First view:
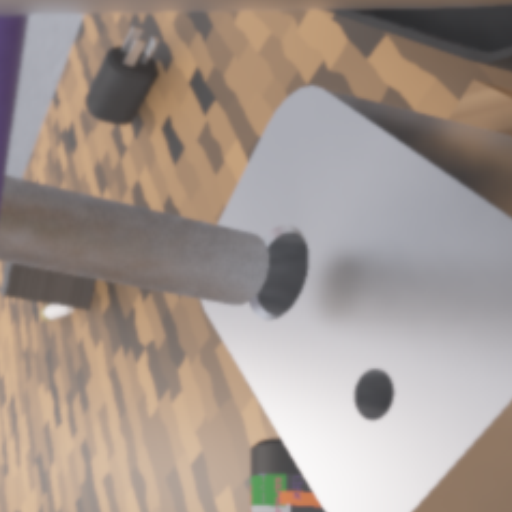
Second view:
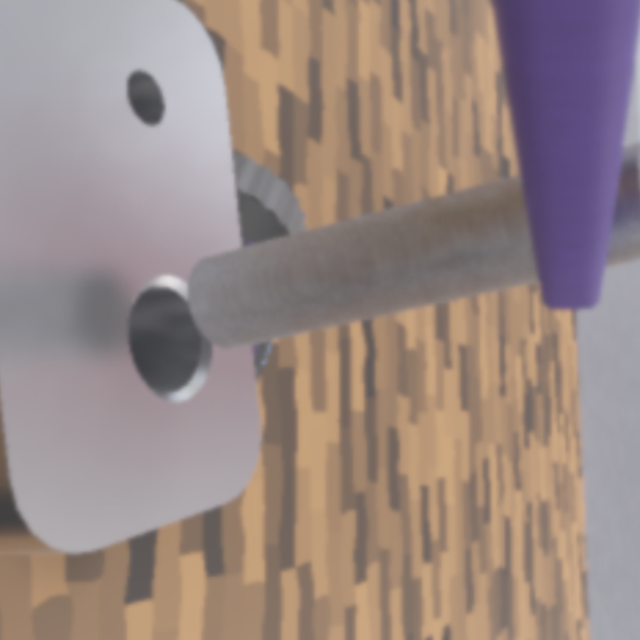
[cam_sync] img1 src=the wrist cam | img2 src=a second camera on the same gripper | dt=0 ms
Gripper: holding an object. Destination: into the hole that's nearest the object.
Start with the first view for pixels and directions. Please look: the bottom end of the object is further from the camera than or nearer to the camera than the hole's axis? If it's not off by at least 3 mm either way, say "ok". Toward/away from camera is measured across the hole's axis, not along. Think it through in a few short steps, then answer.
The first view: tip at (241, 269), hole at (275, 272)
The second view: tip at (222, 302), hole at (173, 338)
Let g be the gap along the axis, d the offset away from the first view's camera, and s the offset downward in the first view
s ≈ 0.6 mm
In the first view it looks 6.2 mm out along the axis: 0.83 g + 0.56 d = 6.2
In the second view it looks -4.9 mm across the axis (down is positive): 0.9 d - 0.43 s = -4.9
Solving: g = 10.9 mm, d = -5.2 mm
Answer: Nearer

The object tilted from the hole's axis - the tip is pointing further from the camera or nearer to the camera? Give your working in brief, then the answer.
Tip at (241, 269)
30 mm back along its center line: (110, 241)
If it were straight, that would be at (100, 242)
The difference has a component of 7.7 px nearer to the camera
At about 1.98 px/mm, that's 7.7 / 1.98 = 3.9 mm
Its tail end leans asin(3.9 / 30) = 7° that way, so its tip points further from the camera
Answer: Further
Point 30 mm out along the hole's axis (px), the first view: (143, 247)
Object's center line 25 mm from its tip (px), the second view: (358, 269)
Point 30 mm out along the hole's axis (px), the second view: (340, 323)
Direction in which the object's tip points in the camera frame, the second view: [-0.92, 0.17, 0.35]
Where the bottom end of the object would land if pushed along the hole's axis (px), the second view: (162, 308)
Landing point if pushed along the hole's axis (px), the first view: (290, 278)
